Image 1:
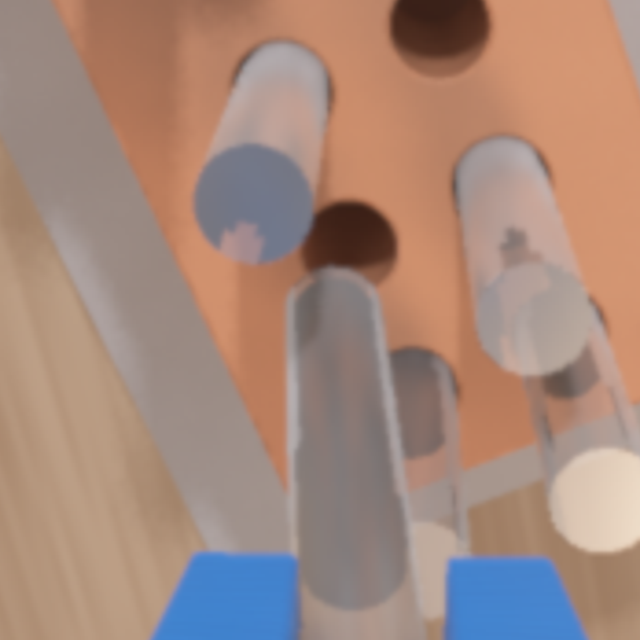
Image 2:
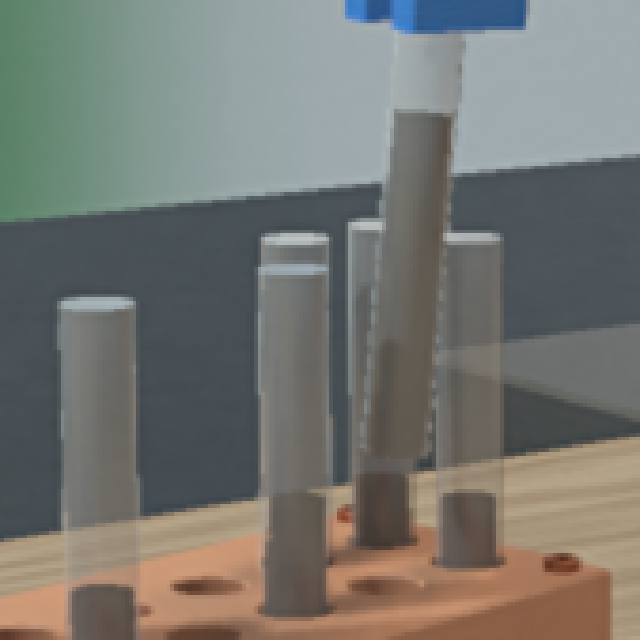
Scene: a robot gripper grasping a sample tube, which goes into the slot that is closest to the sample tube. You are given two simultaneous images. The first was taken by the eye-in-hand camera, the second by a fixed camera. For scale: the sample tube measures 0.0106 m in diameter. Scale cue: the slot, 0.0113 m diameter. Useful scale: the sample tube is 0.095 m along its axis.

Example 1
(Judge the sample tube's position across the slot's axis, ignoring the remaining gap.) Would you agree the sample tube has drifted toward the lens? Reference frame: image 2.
Yes
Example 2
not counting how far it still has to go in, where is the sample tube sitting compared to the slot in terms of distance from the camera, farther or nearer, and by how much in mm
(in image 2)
nearer, 0.8 mm
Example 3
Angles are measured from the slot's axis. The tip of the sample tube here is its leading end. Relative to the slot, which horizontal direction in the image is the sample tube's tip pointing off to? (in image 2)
Left
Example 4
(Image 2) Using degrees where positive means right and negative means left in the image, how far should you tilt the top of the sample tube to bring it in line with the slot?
-5°
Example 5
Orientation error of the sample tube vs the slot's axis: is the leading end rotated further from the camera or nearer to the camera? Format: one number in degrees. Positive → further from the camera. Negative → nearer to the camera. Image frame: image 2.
-6
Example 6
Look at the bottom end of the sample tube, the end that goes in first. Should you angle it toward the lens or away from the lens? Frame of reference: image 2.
away
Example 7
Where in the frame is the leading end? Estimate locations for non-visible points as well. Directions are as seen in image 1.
(333, 310)
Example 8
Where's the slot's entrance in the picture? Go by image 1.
(349, 249)
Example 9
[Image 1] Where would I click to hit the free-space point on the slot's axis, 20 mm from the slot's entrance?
(346, 297)
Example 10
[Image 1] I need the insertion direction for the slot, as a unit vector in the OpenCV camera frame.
[-0.02, -0.45, 0.89]
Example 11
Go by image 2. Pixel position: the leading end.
(394, 454)
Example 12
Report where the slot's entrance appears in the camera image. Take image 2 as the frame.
(384, 583)
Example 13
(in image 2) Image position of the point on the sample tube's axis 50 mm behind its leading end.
(421, 132)
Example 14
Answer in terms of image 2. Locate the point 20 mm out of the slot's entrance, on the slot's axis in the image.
(383, 458)
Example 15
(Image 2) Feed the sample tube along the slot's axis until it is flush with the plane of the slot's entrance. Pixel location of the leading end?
(394, 585)
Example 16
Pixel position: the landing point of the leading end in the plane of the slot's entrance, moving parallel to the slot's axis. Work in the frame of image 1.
(337, 259)
